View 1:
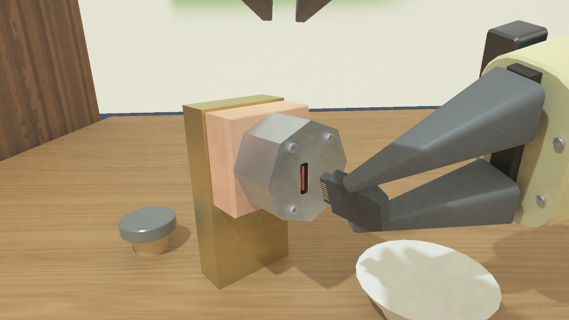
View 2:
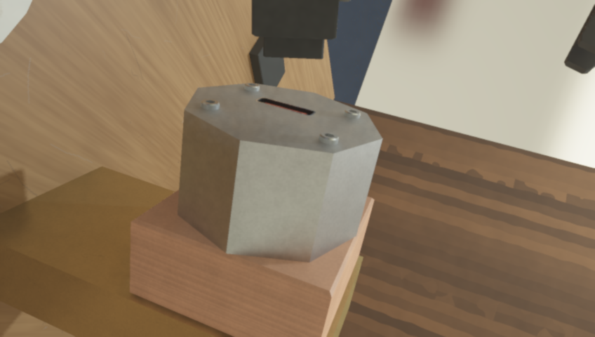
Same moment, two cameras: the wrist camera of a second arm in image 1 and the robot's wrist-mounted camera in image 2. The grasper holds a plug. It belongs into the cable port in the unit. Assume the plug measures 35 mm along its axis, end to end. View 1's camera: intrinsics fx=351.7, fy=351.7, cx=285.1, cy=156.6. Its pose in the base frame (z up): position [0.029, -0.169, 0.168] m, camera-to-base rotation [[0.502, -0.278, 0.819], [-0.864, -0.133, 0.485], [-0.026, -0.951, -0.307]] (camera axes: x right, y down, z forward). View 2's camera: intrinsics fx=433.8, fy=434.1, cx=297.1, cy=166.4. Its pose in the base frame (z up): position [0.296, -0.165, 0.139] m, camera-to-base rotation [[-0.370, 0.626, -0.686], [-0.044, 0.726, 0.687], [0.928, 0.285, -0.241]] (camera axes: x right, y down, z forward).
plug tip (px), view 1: [324, 187]
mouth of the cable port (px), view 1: [304, 178]
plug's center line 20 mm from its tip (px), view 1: [356, 201]
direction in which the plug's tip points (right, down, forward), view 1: [-0.71, -0.30, 0.64]
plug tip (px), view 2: [293, 56]
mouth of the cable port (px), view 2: [285, 106]
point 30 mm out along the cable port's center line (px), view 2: [301, 6]
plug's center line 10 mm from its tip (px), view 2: [294, 21]
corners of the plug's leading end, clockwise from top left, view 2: [264, 53], [322, 55], [323, 59], [262, 57]
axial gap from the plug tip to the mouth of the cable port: 15.8 mm
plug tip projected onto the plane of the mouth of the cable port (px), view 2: [285, 106]
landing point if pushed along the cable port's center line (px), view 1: [304, 179]
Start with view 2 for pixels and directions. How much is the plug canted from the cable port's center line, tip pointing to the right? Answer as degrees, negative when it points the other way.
7
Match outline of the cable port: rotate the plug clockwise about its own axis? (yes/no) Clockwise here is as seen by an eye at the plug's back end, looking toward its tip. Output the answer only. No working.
yes
